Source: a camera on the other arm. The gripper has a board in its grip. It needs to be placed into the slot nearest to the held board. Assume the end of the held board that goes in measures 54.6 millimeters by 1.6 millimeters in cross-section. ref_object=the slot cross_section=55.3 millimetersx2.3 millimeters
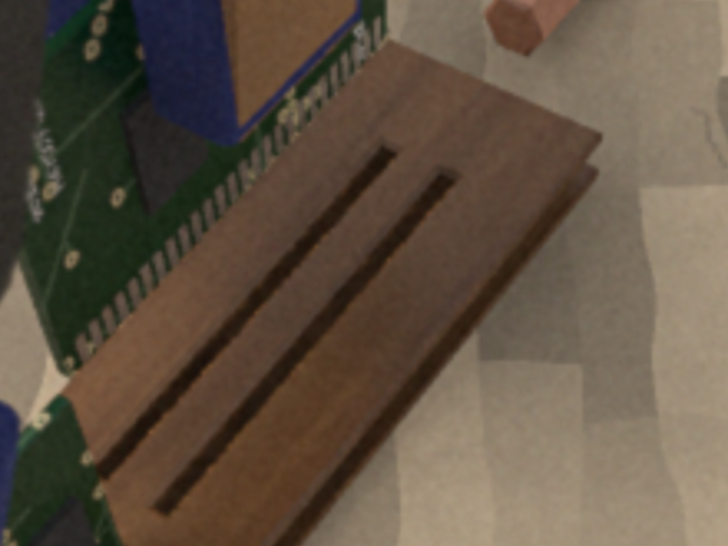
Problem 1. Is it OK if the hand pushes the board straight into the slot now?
Yes. It's lined up and straight, so slide it straight in.
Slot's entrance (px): [251, 299]
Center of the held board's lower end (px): [233, 195]
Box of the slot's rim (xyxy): [88, 141, 397, 477]
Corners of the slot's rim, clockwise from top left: [381, 141], [397, 149], [105, 477], [88, 467]
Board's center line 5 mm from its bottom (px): [227, 159]
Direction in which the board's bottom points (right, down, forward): [0.05, 0.47, 0.88]
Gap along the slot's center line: 16.3 mm
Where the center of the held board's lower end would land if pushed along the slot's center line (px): [251, 300]
